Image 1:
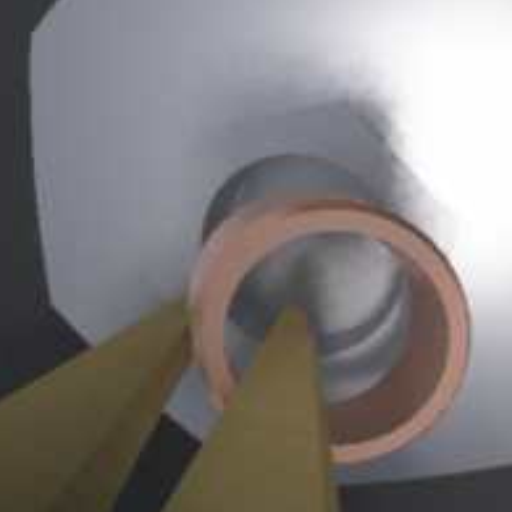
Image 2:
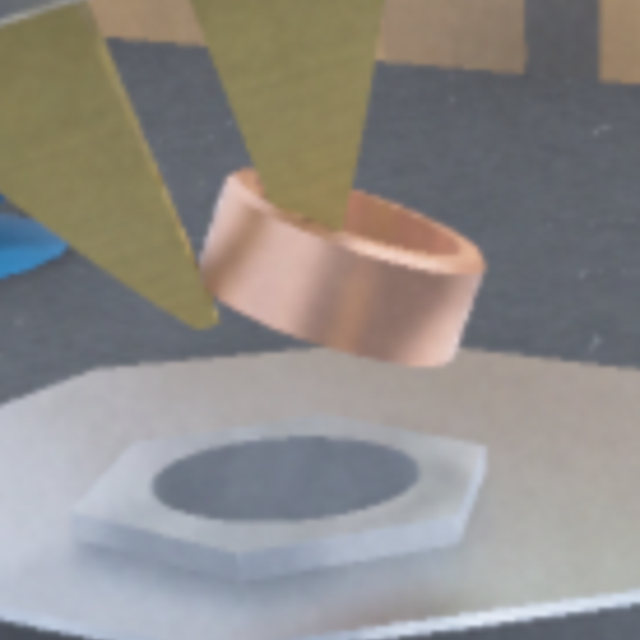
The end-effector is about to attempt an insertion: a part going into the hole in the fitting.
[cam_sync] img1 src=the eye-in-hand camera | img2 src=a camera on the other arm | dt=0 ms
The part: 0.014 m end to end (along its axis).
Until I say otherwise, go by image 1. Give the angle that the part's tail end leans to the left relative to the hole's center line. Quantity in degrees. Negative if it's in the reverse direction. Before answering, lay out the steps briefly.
Leading end at (315, 312)
10 mm back along its center line: (332, 333)
If it were straight, that would be at (305, 330)
The difference has a component of 26.6 px to the right
At about 7.57 px/mm, that's 26.6 / 7.57 = 3.5 mm
Its tail end leans asin(3.5 / 10) = 20° that way, so its leading end points to the left
So: -20

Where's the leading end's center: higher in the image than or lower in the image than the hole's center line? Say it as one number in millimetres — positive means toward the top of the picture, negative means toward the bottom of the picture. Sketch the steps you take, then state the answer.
Leading end at (315, 312), hole at (299, 257)
Gap along the axis ≈ 24.7 mm
Pushed straight in, it lands at (334, 280)
Its miss has a component of 19.4 px toward the bottom of the picture
Scale that way ≈ 5.32 px/mm
Offset = 19.4 / 5.32 = 3.6 mm
So: -3.6

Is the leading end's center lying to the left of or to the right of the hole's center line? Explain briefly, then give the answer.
Leading end at (315, 312), hole at (299, 257)
Gap along the axis ≈ 24.7 mm
Pushed straight in, it lands at (334, 280)
Its miss has a component of 35.1 px to the right
Scale that way ≈ 5.45 px/mm
Offset = 35.1 / 5.45 = 6.4 mm
So: right
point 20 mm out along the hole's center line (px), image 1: (278, 278)
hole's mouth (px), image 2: (286, 476)
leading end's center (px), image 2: (326, 311)
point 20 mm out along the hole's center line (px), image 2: (279, 340)
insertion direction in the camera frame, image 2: [0.01, 0.97, 0.23]
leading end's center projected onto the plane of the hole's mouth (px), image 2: (333, 482)

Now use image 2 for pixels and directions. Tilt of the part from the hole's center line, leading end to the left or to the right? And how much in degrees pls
left, 21°

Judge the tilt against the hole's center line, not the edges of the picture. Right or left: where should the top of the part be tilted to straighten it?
left
